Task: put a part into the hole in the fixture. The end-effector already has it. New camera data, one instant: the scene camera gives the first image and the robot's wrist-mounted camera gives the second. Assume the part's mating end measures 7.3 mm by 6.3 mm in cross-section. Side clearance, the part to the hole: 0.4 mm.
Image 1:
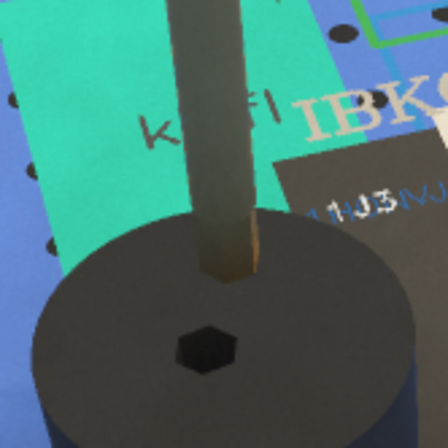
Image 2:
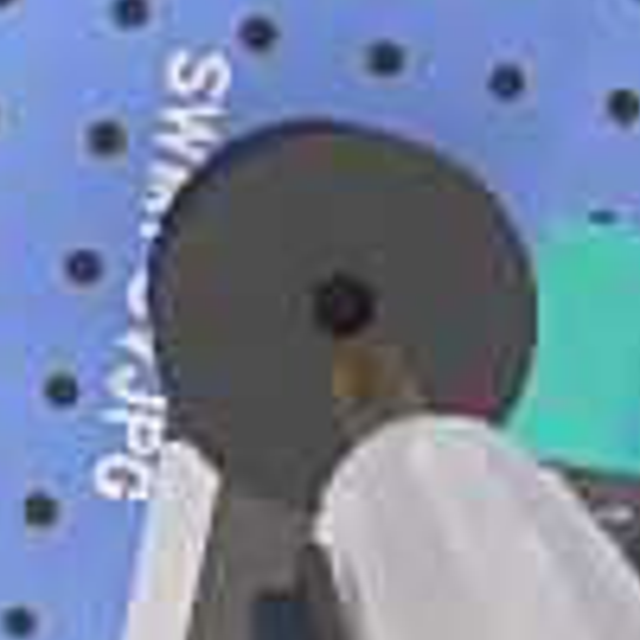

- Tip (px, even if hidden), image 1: (230, 263)
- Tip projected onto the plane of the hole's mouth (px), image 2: (346, 345)
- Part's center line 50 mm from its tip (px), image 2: (425, 507)
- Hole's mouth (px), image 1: (206, 349)
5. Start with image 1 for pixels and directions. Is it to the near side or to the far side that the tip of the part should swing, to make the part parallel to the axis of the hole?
Near side
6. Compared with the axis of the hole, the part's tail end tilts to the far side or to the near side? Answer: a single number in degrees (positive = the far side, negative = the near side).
-4
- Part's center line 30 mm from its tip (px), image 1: (208, 57)
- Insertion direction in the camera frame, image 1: [0.02, 0.58, 0.82]
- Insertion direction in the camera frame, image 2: [0.00, -0.07, 1.00]
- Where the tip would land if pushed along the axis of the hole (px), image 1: (240, 333)
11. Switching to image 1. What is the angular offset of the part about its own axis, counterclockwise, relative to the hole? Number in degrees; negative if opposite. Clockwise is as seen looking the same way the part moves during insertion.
-2
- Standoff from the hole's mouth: 11.5 mm
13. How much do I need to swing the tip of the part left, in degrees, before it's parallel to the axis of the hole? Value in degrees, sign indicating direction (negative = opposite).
-1
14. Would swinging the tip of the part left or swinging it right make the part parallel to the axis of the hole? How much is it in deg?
Right, 1°
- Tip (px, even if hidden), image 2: (362, 366)
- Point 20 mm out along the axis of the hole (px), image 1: (185, 222)
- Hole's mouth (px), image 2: (342, 306)
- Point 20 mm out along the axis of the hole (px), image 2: (373, 339)
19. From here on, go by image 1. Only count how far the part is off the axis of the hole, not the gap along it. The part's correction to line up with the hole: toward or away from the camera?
Toward
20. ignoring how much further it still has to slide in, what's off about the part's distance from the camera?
it's too far
